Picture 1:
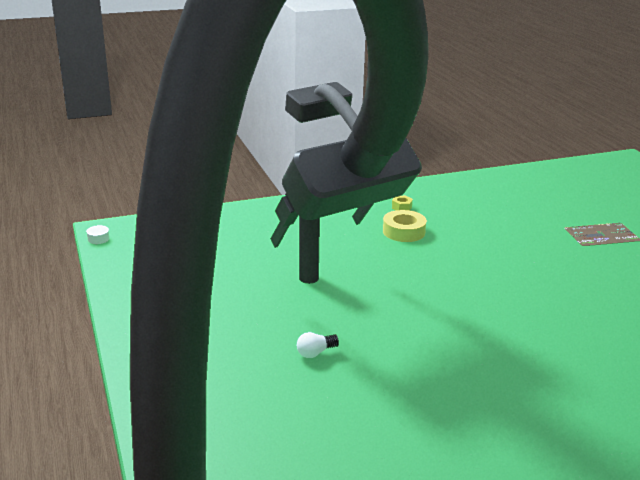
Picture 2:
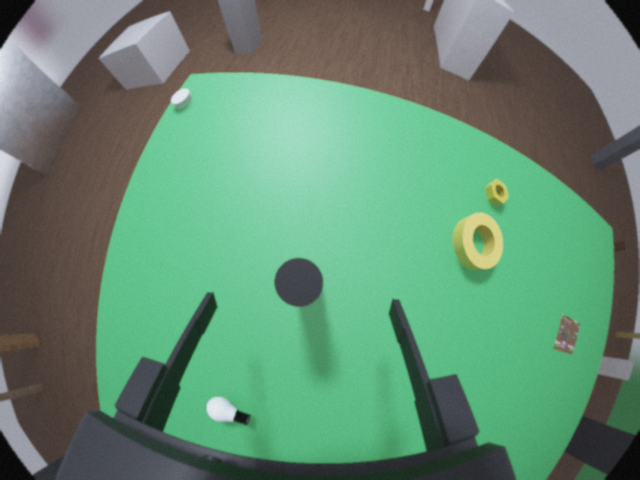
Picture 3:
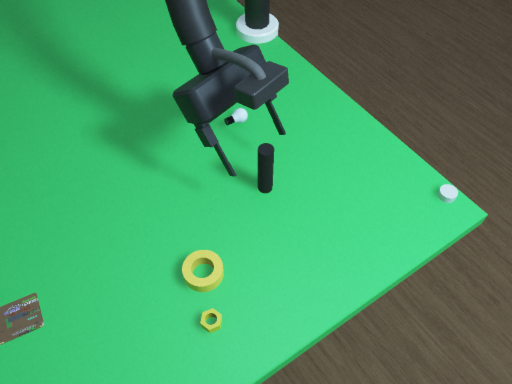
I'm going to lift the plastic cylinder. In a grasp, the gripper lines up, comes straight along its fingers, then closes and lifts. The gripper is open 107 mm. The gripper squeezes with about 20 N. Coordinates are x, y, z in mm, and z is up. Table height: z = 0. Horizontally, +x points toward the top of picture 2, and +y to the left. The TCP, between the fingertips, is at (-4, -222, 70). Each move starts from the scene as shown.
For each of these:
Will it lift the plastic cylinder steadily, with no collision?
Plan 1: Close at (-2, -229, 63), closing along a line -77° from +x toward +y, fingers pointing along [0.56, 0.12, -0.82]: No
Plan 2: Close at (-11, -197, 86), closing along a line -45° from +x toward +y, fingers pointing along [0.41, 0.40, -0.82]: Yes
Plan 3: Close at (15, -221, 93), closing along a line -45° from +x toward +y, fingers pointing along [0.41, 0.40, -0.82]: Yes
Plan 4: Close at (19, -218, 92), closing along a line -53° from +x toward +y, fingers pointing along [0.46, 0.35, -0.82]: Yes
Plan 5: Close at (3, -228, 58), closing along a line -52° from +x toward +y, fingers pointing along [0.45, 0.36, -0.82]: Yes
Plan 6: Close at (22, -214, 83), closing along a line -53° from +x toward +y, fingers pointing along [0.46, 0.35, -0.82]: Yes
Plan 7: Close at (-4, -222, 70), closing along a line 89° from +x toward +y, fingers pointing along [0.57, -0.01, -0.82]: No
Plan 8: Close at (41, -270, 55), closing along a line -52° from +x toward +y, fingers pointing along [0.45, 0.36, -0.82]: No
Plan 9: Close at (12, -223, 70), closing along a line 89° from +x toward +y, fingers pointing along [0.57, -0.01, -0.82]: Yes
